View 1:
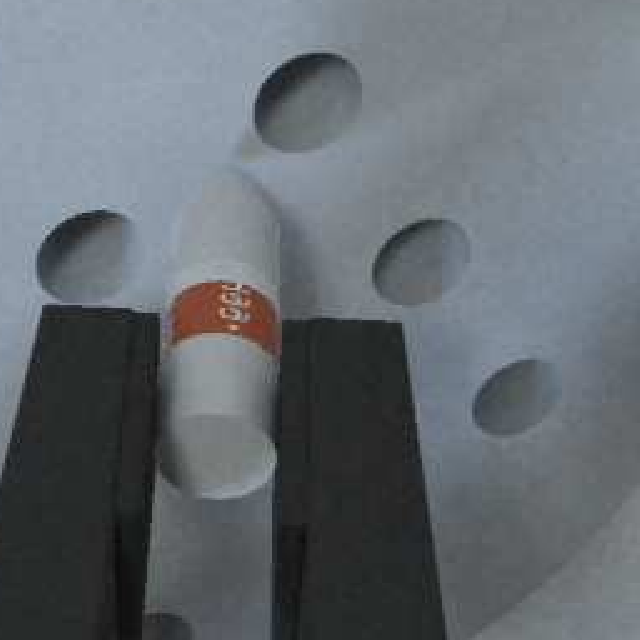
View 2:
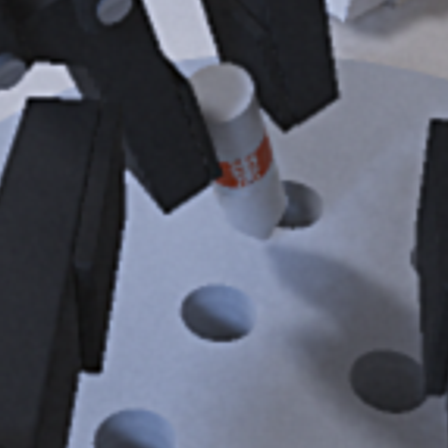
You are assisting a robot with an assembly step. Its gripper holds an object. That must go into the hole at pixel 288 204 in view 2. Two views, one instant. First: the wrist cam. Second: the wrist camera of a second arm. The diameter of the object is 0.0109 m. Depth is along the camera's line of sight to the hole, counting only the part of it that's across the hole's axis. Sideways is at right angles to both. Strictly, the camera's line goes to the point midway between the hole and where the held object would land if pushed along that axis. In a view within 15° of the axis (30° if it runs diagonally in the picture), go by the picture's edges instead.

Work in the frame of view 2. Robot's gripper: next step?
Tilt the object's tail end 13° right and 17° away from the camera, pivoting on its tip. Shift the object 3.6 mm right and 10.5 mm away from the camera. Then slide it straight in.
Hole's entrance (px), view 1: [308, 103]
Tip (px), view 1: [229, 173]
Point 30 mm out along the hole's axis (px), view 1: [423, 262]
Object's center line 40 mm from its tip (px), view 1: [215, 447]
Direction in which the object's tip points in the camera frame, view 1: [0.09, -0.63, 0.77]
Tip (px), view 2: [263, 234]
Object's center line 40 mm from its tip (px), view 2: [217, 97]
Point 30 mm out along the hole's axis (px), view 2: [305, 70]
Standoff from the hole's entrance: 2.2 mm
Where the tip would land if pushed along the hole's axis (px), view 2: [262, 243]
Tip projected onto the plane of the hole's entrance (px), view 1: [222, 162]
